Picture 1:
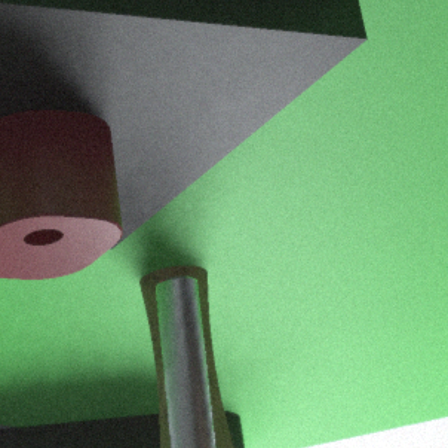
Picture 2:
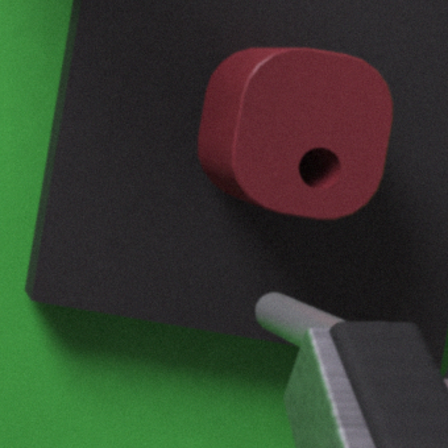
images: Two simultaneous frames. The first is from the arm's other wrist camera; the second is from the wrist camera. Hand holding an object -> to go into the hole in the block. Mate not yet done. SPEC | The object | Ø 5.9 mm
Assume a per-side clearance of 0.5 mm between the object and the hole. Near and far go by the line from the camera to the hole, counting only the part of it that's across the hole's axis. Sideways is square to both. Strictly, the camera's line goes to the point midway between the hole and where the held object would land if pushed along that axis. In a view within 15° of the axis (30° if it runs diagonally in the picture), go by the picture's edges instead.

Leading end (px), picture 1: (175, 280)
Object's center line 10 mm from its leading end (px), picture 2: (297, 322)
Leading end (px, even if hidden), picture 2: (273, 311)
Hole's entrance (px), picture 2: (319, 168)
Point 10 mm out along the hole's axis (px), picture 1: (48, 288)
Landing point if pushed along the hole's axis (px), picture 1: (162, 181)
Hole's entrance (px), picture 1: (43, 237)
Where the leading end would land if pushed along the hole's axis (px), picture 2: (238, 288)
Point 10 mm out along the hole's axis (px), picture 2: (344, 174)
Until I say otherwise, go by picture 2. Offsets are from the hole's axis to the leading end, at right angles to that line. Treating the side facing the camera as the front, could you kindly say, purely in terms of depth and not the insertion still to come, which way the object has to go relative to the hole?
Toward the back
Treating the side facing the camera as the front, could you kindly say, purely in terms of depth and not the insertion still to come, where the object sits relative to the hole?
In front of it
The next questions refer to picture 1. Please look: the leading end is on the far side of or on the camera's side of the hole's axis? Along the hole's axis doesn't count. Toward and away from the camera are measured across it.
Camera's side
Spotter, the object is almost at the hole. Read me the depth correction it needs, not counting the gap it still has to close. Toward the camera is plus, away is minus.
-14.0 mm
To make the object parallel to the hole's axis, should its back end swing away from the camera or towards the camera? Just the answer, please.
Towards
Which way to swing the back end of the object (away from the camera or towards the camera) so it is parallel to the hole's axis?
Towards
